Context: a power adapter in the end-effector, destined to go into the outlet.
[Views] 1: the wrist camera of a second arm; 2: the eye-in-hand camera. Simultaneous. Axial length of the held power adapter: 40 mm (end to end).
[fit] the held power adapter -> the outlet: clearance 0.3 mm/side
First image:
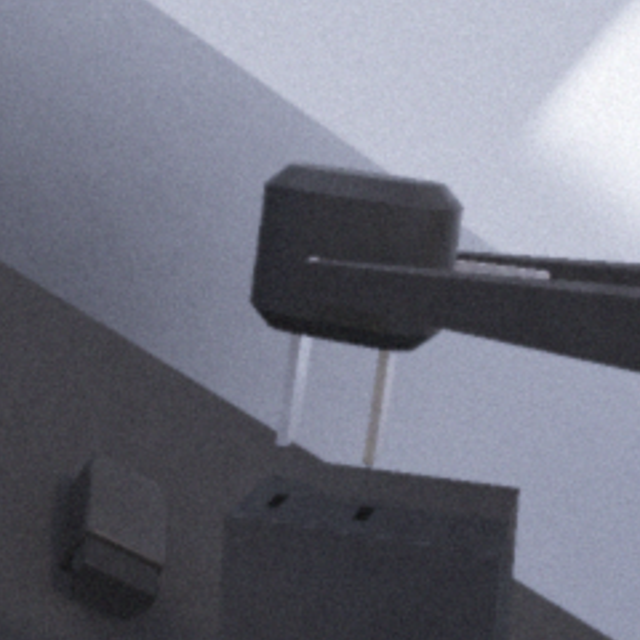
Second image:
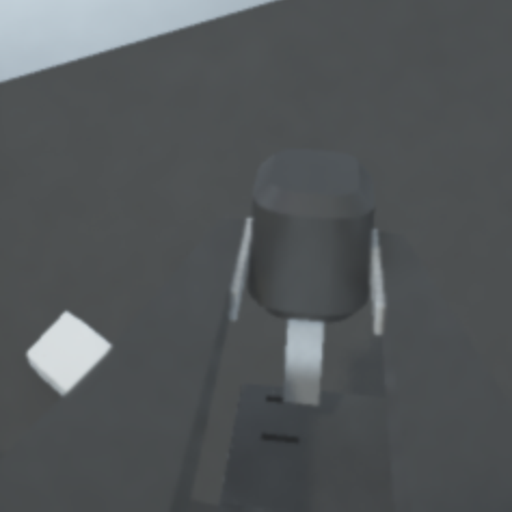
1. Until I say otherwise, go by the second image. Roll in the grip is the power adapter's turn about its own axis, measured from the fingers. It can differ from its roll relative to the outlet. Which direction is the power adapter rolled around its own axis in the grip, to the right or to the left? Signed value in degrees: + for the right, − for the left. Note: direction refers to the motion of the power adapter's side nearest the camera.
0.0
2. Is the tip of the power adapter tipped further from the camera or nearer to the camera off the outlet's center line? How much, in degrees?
Further, 4.5 degrees
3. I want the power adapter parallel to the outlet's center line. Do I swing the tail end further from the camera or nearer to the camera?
Further
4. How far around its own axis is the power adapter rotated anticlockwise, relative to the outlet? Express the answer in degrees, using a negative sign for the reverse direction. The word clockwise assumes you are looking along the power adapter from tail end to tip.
0.0
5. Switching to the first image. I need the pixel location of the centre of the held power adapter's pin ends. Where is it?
[328, 451]
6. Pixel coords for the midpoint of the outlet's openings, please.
[320, 507]
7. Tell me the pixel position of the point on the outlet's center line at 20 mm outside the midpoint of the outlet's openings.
[329, 367]
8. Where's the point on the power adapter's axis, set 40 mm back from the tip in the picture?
[368, 176]
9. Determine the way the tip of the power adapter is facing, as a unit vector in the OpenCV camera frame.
[-0.13, 0.99, 0.10]
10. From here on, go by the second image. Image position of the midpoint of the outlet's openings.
[281, 418]
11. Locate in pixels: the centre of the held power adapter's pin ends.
[302, 381]
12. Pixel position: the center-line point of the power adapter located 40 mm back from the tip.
[315, 171]
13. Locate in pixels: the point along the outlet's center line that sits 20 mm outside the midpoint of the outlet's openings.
[289, 310]
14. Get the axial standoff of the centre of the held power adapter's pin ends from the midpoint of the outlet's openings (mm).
7.2 mm
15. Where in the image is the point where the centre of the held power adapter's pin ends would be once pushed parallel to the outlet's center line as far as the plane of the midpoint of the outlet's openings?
[299, 420]
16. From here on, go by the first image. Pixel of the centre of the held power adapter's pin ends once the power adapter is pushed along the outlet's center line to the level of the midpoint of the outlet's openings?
[325, 500]
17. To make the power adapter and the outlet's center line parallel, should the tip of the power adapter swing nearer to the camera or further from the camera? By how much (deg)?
Nearer, 1.5 degrees
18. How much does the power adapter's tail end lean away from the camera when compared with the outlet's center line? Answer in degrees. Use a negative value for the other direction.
-1.5
